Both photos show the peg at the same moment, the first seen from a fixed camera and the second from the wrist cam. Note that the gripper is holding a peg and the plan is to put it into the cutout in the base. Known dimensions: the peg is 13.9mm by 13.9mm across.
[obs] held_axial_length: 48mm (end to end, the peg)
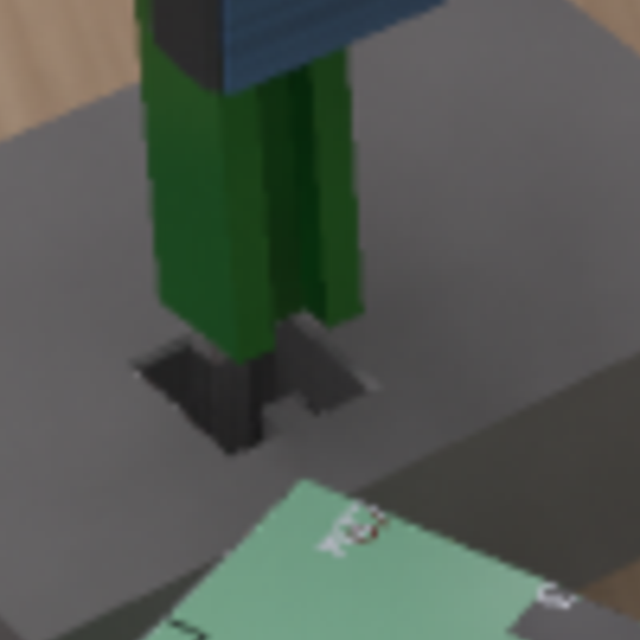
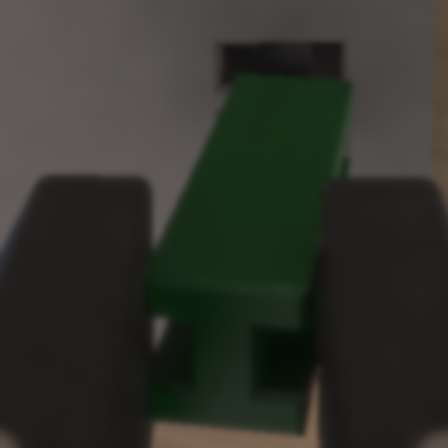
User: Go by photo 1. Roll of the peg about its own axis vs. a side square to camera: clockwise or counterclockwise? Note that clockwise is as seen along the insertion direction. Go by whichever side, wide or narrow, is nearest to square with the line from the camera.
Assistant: counterclockwise
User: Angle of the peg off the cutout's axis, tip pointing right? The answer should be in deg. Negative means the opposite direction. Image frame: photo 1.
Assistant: 1
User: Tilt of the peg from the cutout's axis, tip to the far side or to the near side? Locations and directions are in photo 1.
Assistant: near side
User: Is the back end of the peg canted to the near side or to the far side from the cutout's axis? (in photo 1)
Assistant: far side
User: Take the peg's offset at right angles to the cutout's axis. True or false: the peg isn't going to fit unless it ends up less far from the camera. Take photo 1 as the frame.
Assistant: False
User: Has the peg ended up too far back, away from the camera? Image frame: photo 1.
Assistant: No
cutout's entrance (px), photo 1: [253, 374]
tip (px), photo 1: [261, 313]
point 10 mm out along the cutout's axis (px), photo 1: [249, 292]
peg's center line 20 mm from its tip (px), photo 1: [248, 127]
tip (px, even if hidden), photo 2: [294, 129]
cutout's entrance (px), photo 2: [282, 101]
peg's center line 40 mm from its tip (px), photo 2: [239, 307]
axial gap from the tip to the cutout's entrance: 8 mm
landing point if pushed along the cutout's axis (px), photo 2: [293, 99]
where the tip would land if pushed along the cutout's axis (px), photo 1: [264, 381]
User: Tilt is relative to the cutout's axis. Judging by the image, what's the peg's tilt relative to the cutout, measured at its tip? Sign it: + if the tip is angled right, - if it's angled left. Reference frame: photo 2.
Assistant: 8°
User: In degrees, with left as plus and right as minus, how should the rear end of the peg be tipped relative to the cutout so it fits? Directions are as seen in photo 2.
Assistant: -8°
